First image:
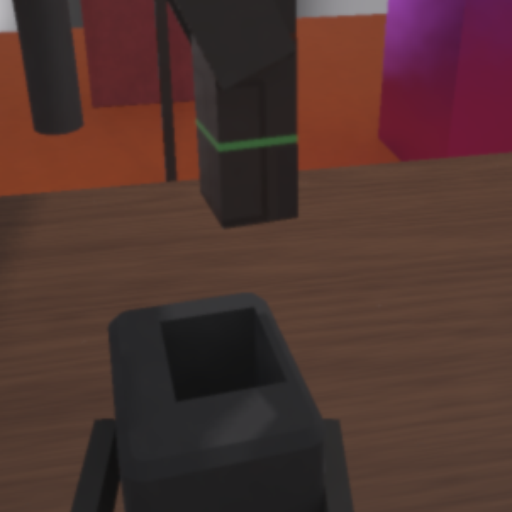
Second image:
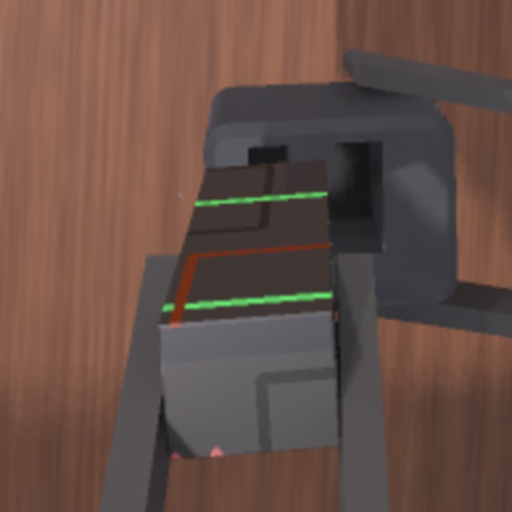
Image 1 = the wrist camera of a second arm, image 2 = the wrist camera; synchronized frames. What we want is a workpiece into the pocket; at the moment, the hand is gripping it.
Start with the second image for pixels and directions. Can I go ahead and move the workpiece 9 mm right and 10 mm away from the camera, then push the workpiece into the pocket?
Not yet. Tilt the workpiece's rear end 3.0 degrees right, pivoting on its tip. Roll it 2.6 degrees clockwise, as seen from its rear end. Then make that move, and slide it straight in.
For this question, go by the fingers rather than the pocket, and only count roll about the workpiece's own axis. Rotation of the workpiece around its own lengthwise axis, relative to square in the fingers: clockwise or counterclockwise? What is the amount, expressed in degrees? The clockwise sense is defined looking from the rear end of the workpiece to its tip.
Counterclockwise, 4.2 degrees
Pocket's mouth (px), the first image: (219, 349)
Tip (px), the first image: (246, 205)
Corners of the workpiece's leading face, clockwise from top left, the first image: (200, 194), (267, 184), (298, 218), (222, 230)
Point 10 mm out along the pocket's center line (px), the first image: (217, 309)
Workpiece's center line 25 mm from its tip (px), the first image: (242, 90)
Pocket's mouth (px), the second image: (316, 200)
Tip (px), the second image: (269, 209)
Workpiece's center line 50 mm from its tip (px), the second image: (252, 361)
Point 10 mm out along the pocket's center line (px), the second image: (319, 219)
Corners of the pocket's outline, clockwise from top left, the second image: (247, 147), (382, 141), (384, 252), (250, 260)
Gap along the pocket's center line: 28 mm
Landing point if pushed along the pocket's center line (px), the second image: (267, 157)
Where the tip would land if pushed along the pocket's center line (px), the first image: (249, 317)
